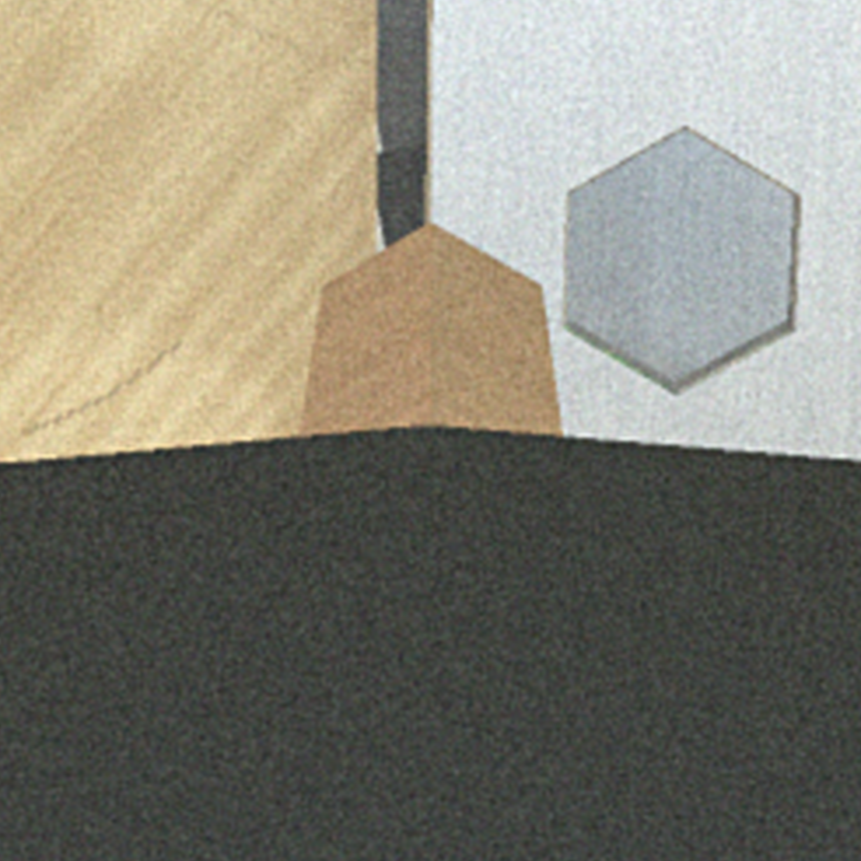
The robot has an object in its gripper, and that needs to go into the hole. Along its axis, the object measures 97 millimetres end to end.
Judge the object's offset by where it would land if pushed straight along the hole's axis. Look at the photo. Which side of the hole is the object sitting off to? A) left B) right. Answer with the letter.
A
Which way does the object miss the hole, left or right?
left
